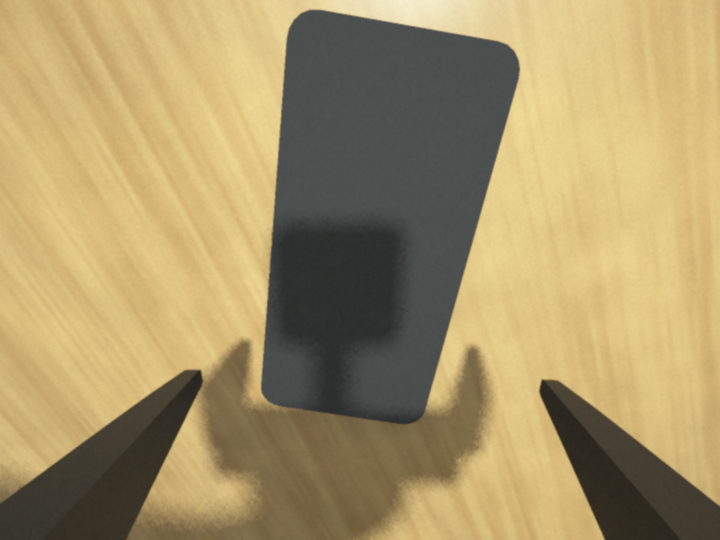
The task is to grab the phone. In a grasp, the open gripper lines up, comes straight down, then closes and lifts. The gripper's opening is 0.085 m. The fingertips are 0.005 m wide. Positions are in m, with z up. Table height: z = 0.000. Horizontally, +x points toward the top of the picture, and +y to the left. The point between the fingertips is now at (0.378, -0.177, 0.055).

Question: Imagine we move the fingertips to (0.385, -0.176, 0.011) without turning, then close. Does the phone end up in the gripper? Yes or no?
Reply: No
